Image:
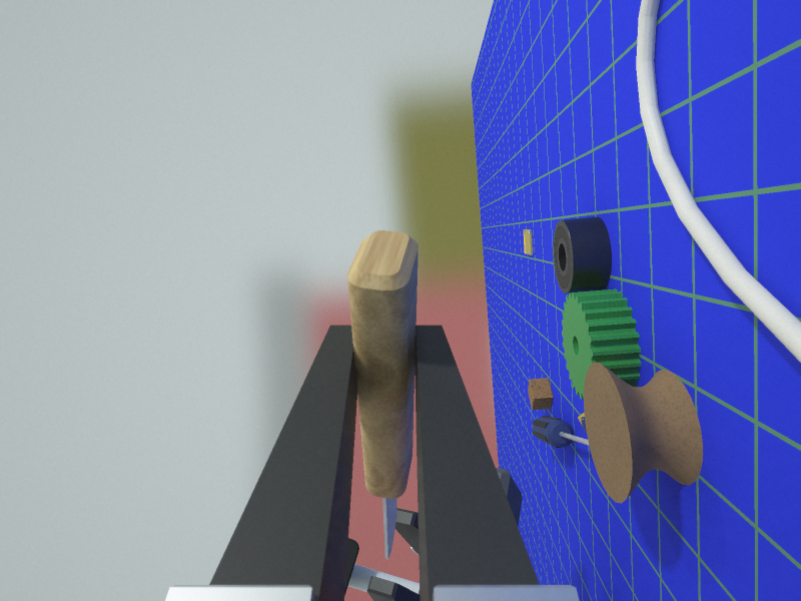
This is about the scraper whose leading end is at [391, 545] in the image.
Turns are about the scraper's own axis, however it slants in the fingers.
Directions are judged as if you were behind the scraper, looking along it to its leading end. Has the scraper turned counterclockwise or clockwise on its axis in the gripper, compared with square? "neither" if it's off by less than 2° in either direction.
clockwise
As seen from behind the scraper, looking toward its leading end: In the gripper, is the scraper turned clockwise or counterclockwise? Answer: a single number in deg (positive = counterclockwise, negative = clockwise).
-10.4
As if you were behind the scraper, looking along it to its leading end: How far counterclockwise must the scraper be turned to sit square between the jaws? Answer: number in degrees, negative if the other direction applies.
10.4
